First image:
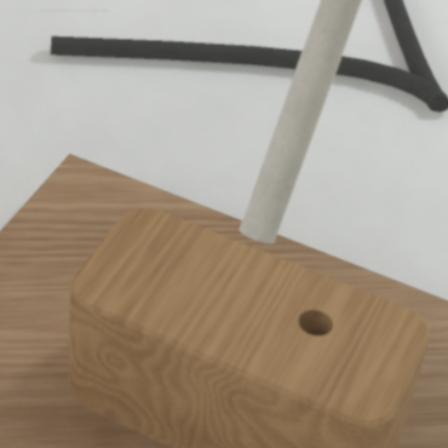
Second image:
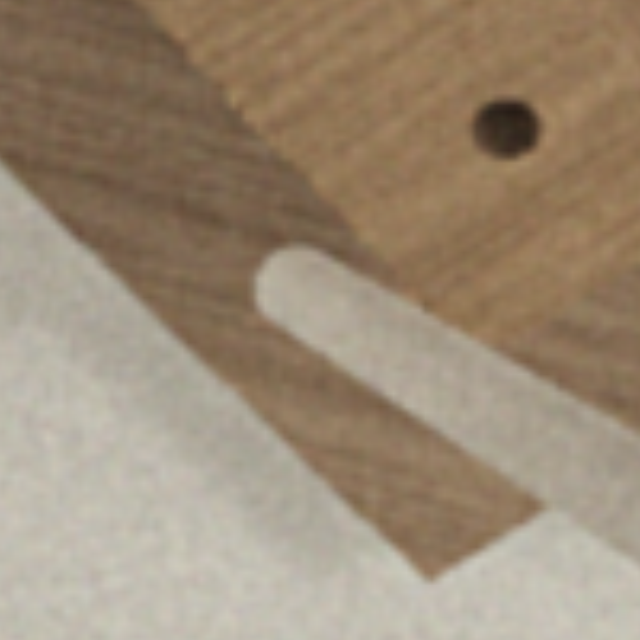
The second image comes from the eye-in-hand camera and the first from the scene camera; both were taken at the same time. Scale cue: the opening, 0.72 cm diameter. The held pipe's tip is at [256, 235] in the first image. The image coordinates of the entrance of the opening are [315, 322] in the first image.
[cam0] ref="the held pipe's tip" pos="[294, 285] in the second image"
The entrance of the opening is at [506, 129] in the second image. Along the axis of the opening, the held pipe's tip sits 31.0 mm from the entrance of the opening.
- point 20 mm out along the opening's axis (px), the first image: [329, 254]
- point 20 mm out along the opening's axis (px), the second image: [499, 229]
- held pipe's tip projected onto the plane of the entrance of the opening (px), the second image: [330, 121]
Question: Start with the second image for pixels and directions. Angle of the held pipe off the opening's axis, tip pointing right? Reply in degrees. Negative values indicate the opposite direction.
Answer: -23
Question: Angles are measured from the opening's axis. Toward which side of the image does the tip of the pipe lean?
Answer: Left
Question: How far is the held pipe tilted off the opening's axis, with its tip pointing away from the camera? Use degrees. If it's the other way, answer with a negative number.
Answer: 22
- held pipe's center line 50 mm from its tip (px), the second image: [533, 433]
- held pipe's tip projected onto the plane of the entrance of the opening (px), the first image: [240, 344]
